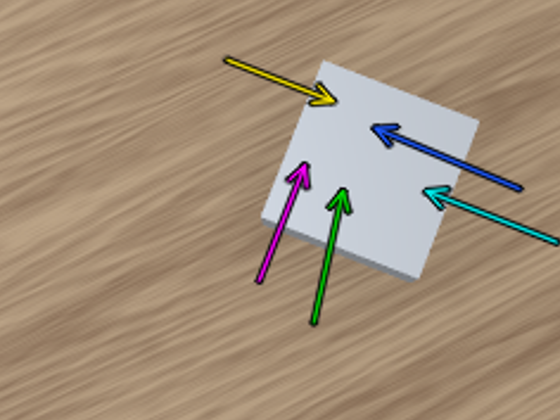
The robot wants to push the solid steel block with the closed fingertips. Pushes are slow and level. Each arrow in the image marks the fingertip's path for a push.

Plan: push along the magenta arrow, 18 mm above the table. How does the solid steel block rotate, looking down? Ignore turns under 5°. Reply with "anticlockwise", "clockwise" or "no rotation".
clockwise

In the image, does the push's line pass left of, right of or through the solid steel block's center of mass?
Left of it

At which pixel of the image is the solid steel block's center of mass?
(367, 174)

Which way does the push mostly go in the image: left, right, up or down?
up
